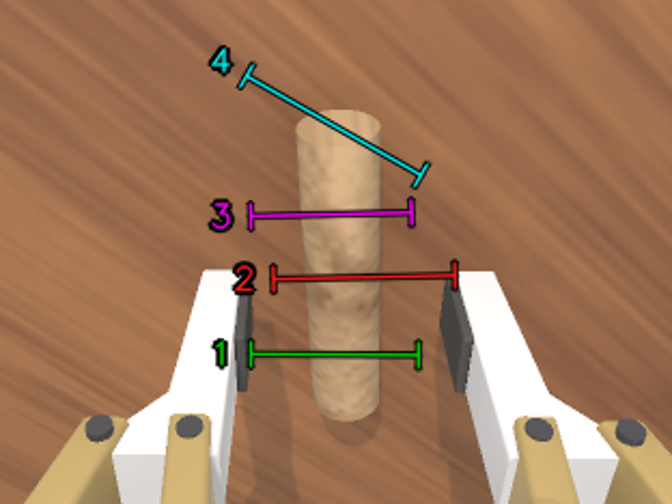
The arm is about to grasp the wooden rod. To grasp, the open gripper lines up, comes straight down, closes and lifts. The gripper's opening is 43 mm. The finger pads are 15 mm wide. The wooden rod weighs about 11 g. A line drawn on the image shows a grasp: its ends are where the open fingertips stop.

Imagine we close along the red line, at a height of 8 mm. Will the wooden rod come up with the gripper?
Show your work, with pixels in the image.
Open fingertips: (273, 279) and (454, 275)
Way in: clear.
The fingers overlap it by 9 mm from their tips.
Width at the pads: 17 mm
Once gripped, the pads press on it head-on.
Weight: about 11 g
Center of mass: (342, 277), 1 mm horizontally from the middle of where it's gripped
The pads can hold that.
Answer: Yes
